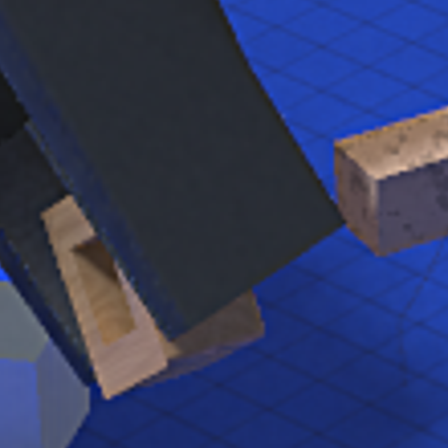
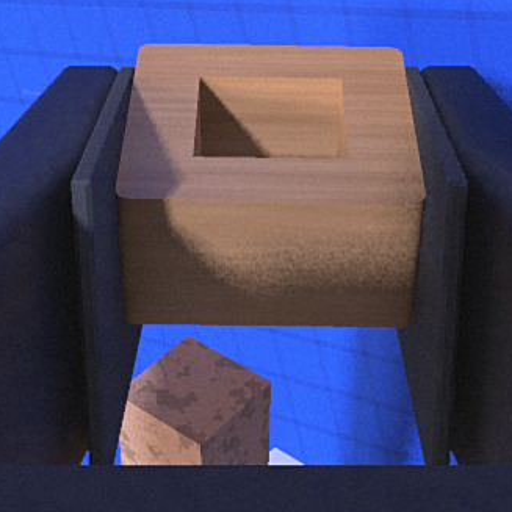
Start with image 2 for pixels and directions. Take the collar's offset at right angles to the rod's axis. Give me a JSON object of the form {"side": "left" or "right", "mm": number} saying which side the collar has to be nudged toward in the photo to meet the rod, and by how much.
{"side": "left", "mm": 6.7}
